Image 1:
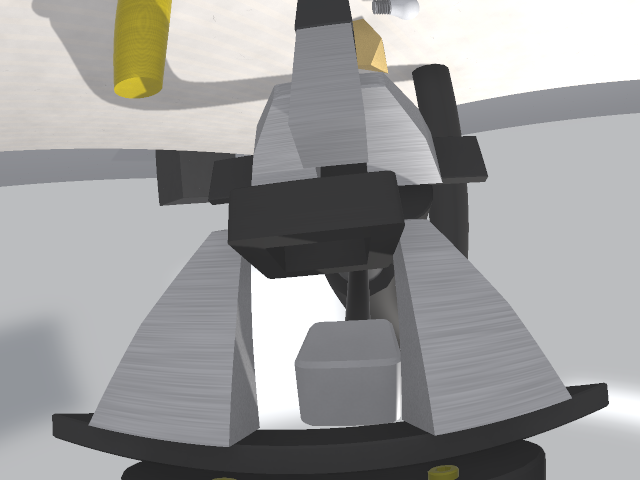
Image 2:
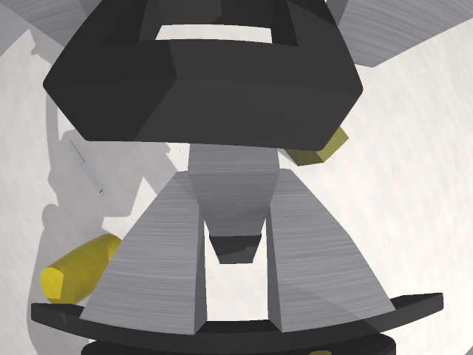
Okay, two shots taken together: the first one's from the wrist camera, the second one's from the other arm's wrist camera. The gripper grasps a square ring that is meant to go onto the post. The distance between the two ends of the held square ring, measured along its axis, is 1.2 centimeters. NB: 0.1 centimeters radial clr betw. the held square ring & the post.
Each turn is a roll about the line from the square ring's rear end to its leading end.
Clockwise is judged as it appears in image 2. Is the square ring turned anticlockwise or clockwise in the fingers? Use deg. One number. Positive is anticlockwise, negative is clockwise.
5
